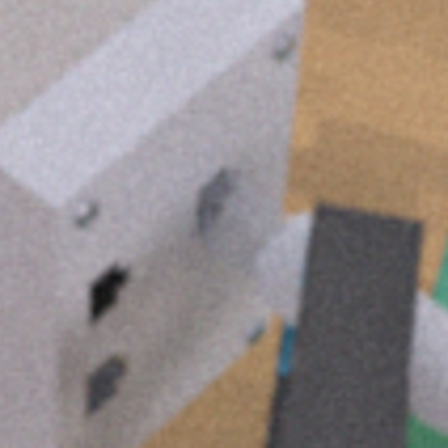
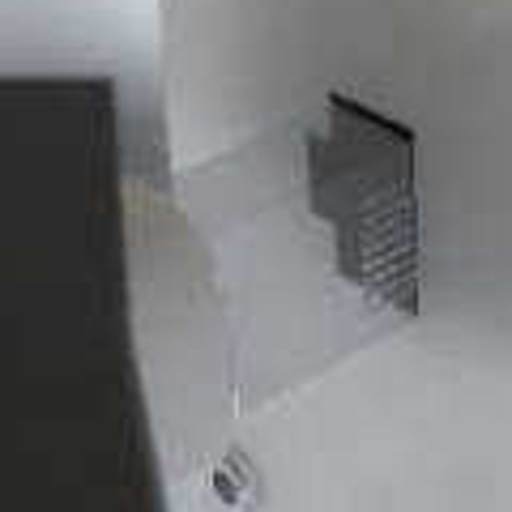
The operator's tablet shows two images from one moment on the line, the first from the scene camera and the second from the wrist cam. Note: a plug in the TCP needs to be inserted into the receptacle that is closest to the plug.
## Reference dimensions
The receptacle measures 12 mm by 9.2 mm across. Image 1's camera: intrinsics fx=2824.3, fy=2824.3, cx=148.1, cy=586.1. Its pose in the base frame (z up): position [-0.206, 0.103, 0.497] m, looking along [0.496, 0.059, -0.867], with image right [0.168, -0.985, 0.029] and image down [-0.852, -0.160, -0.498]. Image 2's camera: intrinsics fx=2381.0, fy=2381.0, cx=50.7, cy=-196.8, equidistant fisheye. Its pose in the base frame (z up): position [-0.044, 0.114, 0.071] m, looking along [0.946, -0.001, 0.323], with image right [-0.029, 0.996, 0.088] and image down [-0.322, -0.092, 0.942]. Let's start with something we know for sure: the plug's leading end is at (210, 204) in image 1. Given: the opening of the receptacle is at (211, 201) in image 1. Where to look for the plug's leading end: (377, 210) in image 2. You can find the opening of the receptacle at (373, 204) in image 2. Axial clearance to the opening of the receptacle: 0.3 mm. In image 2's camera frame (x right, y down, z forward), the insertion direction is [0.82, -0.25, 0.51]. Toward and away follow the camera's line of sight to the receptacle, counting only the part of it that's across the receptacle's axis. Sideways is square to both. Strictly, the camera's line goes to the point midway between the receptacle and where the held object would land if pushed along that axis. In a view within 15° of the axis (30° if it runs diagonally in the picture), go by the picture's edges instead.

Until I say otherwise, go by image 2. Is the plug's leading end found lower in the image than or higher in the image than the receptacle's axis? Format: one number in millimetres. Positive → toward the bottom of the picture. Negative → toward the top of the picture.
0
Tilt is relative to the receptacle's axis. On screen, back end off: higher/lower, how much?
Lower, 2°
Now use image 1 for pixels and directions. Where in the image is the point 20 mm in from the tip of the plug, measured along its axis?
(304, 272)
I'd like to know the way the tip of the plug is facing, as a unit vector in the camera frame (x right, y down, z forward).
[-0.74, -0.58, 0.35]
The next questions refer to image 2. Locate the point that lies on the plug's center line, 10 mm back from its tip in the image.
(238, 280)
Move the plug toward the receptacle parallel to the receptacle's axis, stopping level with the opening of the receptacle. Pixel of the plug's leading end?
(381, 208)
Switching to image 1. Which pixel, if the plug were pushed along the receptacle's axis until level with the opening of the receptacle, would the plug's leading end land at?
(208, 203)
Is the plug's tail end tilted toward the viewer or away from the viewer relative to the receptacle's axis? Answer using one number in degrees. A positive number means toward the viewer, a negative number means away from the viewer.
2
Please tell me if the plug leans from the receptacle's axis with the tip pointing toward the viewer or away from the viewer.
Away
